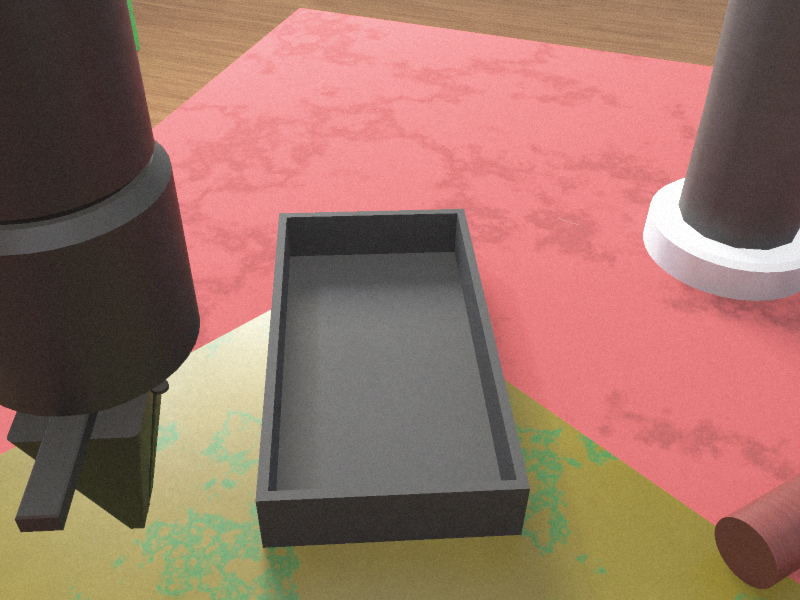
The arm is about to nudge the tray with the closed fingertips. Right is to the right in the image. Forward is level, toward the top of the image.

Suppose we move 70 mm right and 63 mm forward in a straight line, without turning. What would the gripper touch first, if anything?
The tray
